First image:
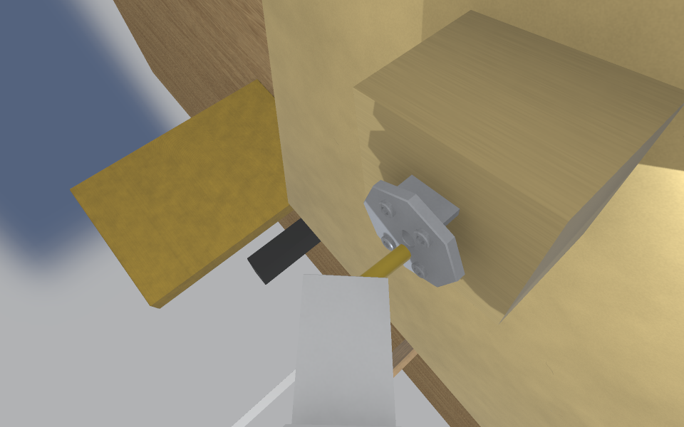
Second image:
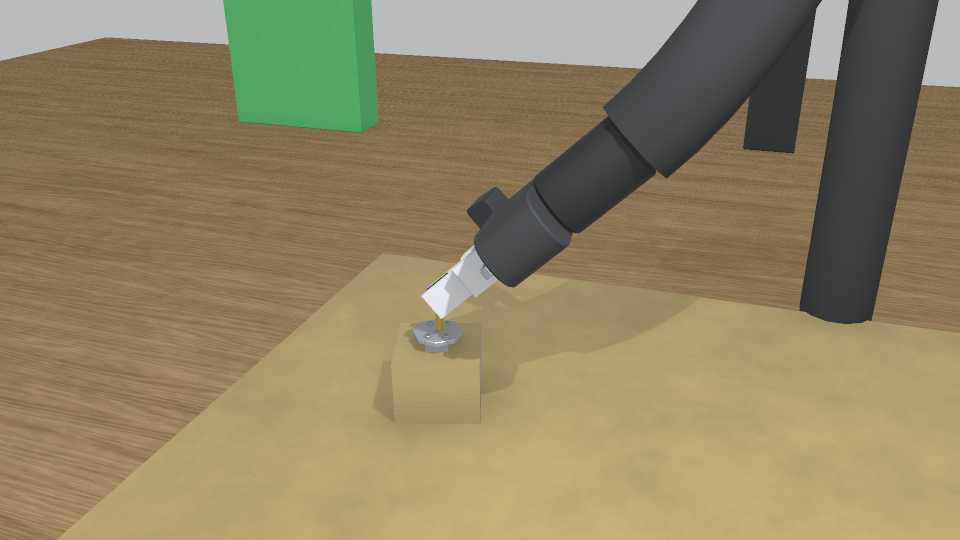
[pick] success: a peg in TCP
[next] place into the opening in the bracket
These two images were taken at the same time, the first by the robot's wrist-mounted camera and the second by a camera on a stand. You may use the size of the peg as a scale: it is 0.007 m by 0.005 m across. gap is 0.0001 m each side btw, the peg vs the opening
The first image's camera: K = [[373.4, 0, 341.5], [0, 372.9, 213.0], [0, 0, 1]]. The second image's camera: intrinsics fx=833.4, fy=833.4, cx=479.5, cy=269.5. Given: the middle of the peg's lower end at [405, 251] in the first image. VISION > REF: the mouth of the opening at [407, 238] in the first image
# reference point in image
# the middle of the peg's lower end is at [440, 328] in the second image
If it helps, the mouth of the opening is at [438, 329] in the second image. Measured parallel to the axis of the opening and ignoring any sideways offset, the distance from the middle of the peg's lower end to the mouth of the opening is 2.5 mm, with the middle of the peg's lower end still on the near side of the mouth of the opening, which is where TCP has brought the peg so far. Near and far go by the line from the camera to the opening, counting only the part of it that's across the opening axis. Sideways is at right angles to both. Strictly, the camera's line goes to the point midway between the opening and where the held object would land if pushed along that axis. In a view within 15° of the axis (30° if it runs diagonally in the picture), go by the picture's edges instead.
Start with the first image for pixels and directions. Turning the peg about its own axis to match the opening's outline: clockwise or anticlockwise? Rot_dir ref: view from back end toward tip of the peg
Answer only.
anticlockwise
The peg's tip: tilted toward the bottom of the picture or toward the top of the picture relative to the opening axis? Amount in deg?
down, 2.7 degrees
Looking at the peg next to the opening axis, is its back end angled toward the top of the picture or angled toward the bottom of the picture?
up
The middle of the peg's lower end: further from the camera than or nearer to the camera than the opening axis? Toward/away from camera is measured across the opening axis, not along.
further
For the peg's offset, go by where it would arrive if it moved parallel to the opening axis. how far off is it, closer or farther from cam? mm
farther, 2.7 mm
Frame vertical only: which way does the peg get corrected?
Toward the top
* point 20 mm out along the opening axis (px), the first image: [360, 279]
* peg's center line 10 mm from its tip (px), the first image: [381, 270]
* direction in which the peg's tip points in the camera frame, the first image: [0.78, -0.55, 0.28]
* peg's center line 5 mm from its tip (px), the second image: [439, 323]
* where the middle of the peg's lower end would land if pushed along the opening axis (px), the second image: [440, 331]
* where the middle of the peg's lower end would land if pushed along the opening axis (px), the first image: [410, 246]
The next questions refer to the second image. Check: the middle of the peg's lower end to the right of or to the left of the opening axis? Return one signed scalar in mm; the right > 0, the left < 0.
1.1
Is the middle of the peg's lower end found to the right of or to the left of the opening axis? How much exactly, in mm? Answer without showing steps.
right, 1.1 mm
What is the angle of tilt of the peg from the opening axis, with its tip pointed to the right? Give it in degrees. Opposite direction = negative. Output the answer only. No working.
2.5
